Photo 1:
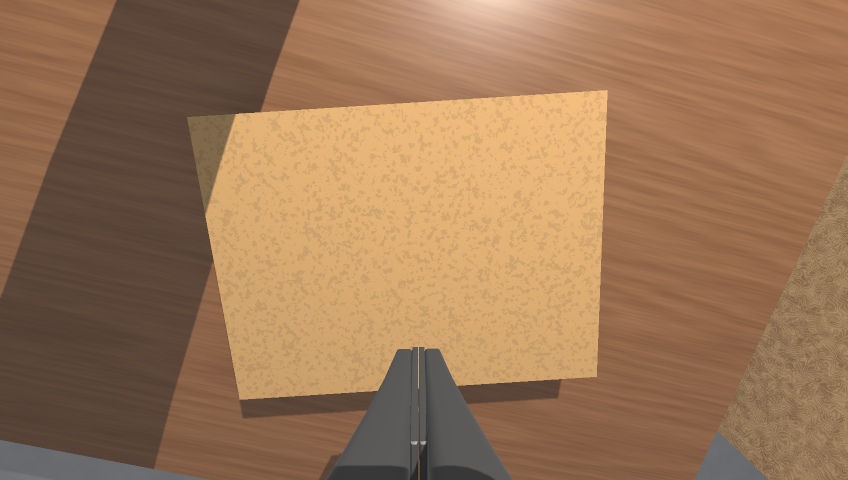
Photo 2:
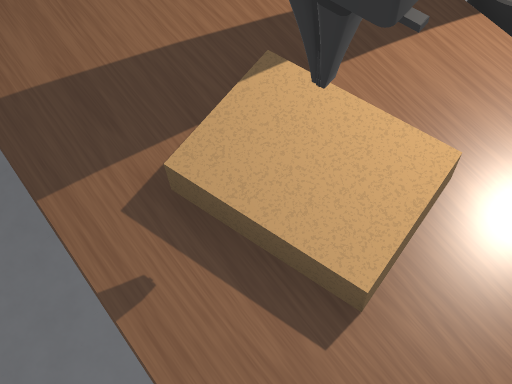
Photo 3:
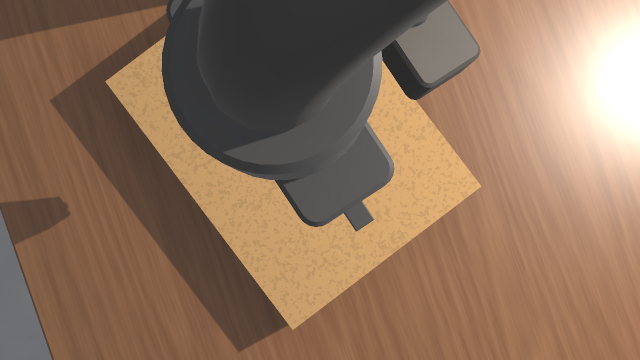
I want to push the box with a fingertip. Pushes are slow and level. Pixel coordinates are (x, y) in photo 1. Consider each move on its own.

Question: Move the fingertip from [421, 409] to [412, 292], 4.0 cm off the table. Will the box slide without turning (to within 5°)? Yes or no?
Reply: Yes

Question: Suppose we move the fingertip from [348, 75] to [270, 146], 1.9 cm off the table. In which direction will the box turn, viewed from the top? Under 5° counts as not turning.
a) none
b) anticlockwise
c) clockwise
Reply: b

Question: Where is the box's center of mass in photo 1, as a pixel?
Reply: [409, 247]
